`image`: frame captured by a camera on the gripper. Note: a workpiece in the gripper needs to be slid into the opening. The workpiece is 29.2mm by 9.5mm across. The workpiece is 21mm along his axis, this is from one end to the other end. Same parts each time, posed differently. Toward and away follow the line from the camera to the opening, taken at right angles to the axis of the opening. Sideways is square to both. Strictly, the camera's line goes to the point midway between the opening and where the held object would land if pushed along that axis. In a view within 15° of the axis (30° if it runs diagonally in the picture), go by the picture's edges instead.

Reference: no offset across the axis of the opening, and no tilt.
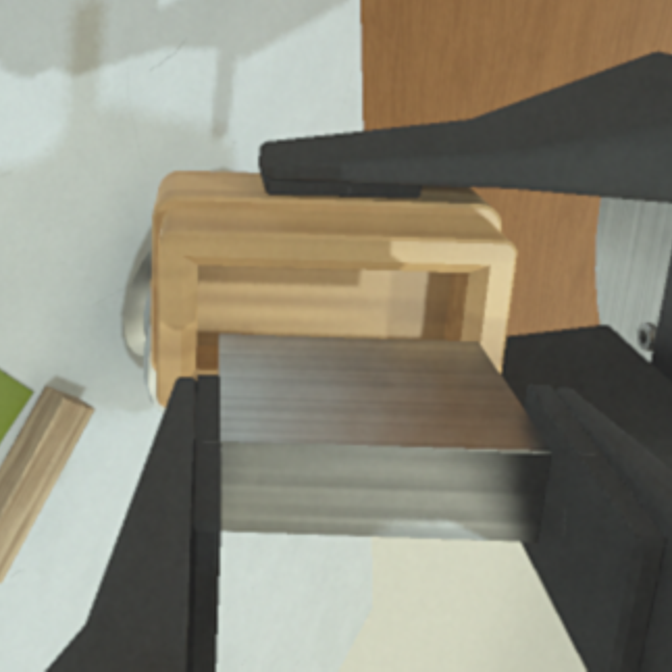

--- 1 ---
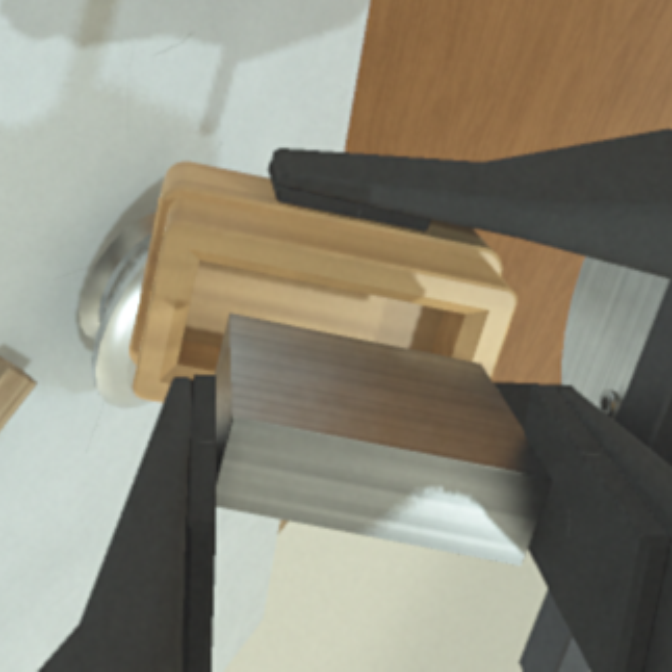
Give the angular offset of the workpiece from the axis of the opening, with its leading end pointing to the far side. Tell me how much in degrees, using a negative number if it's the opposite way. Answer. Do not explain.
0
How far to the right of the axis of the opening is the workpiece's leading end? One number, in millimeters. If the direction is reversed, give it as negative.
1.9
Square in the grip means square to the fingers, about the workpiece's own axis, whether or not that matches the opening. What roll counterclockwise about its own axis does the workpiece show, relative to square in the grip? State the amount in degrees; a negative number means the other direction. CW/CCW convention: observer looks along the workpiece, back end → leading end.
-10
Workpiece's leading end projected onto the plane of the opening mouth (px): (333, 334)

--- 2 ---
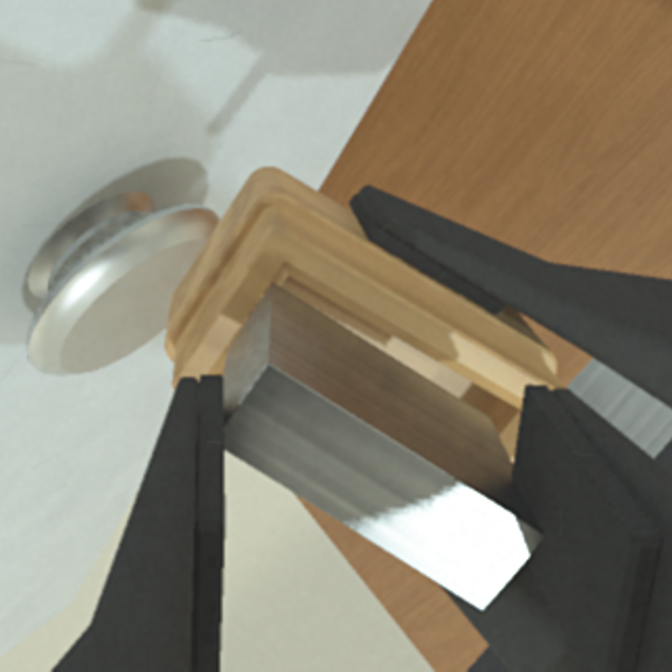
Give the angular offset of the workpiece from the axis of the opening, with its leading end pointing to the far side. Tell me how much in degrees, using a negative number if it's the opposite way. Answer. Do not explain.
5
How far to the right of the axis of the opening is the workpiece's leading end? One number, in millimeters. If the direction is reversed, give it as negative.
-1.3
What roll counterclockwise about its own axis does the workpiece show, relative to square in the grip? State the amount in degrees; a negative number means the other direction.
-30
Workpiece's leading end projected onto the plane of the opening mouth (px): (350, 357)

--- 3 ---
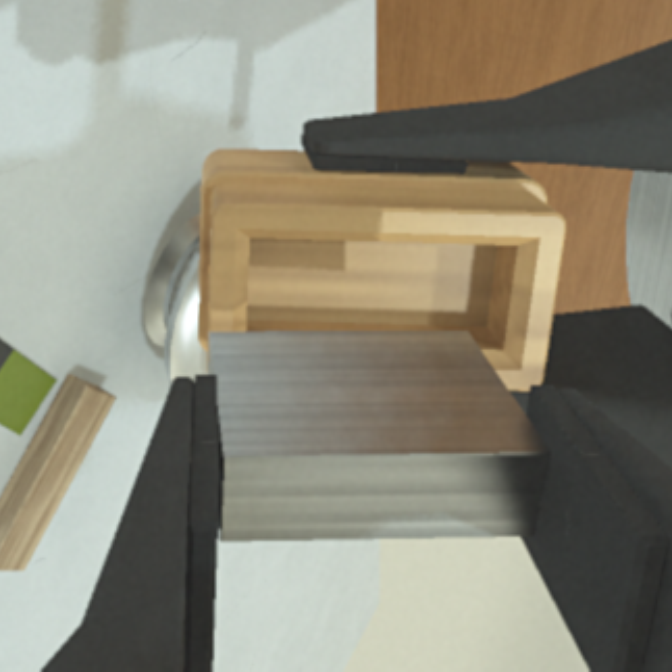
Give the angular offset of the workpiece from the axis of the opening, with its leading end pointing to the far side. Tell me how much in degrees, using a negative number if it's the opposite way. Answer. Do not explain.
-6
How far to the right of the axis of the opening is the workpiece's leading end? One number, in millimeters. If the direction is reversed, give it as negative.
-7.9
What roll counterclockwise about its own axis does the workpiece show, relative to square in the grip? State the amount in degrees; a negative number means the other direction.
0
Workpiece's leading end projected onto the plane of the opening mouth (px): (320, 313)

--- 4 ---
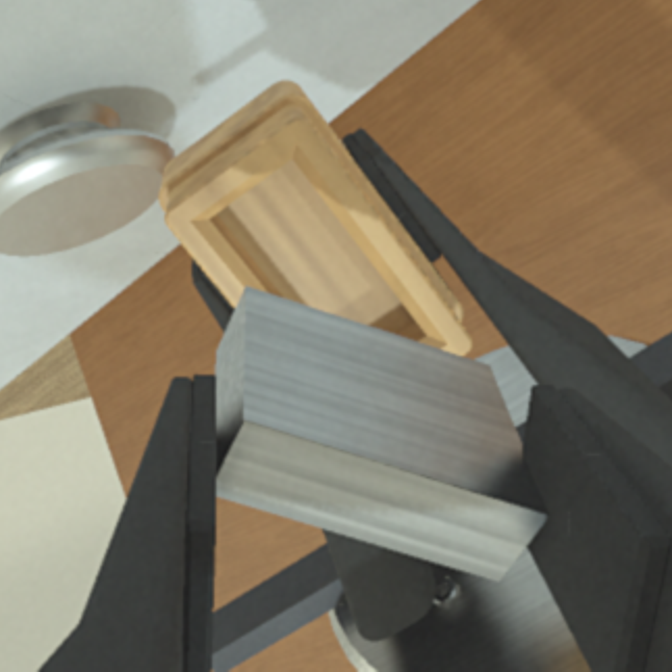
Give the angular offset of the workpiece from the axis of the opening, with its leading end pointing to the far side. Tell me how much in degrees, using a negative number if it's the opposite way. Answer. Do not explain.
-9
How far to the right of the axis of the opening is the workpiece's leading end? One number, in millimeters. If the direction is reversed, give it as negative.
0.8
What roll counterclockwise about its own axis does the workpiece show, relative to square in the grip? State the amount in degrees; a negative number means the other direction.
-18
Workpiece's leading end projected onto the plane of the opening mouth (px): (322, 267)

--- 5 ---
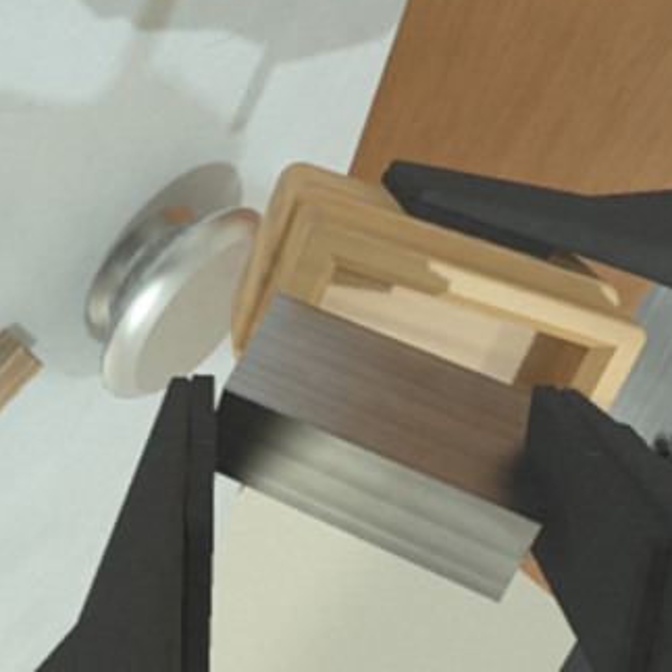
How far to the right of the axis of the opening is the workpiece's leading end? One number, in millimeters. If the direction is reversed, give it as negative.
-6.8
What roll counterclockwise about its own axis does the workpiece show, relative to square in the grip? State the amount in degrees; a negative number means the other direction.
-14
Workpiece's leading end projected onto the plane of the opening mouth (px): (369, 336)
